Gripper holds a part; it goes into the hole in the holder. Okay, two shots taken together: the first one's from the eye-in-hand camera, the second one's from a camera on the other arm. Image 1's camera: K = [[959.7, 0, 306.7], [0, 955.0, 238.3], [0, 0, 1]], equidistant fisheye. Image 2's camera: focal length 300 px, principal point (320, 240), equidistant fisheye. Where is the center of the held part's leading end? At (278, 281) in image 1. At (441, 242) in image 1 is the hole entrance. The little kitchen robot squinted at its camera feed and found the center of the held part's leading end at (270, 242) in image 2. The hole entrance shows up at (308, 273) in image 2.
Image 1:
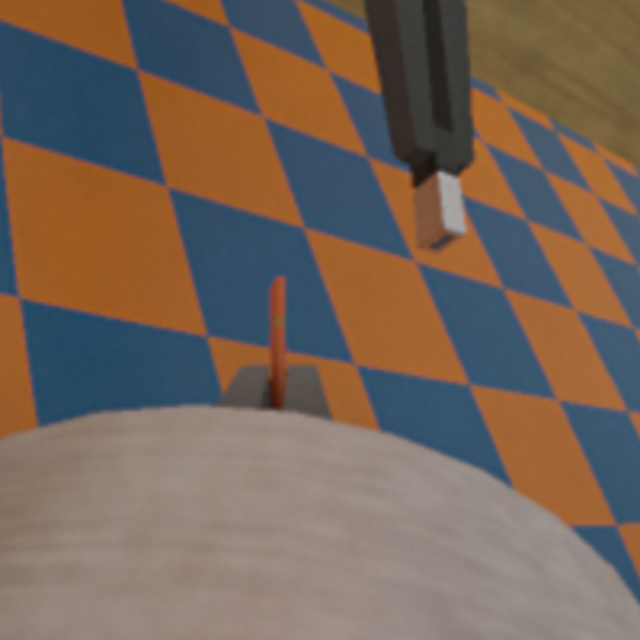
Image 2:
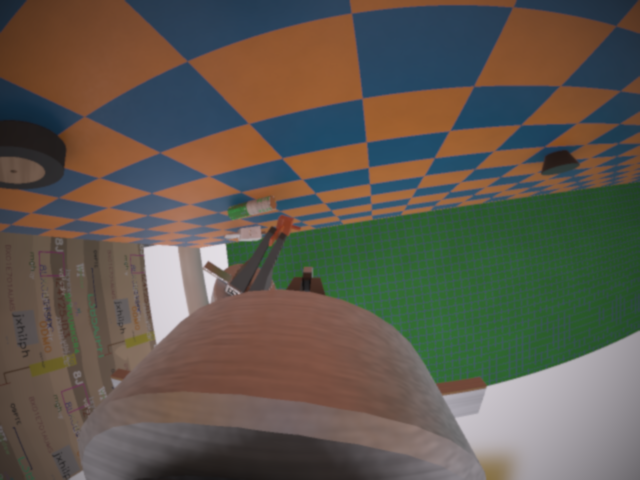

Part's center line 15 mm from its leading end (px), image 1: (278, 349)
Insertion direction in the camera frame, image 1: [-0.02, -0.84, 0.54]

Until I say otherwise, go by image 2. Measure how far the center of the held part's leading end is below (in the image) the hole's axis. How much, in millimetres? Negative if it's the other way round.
-21

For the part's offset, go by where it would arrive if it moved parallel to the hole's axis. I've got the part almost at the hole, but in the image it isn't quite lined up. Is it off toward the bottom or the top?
top

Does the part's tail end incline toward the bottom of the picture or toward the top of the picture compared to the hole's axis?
Up
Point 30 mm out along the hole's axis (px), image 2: (309, 263)
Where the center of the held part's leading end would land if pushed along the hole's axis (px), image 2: (268, 244)

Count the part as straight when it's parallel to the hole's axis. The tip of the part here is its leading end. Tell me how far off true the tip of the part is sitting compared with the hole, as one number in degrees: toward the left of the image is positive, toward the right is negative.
3°

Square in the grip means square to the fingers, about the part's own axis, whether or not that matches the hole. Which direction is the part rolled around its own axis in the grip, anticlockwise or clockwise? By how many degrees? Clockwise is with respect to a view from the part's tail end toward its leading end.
Hard to tell from this view: probably between 29° clockwise and 4° anticlockwise. A closer look or another angle would help.

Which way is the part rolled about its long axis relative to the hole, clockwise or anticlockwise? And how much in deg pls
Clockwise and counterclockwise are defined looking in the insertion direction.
Unclear from this view: probably between 12° clockwise and 20° anticlockwise. I'd look again from closer, or from another side.
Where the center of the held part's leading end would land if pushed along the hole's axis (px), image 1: (278, 253)
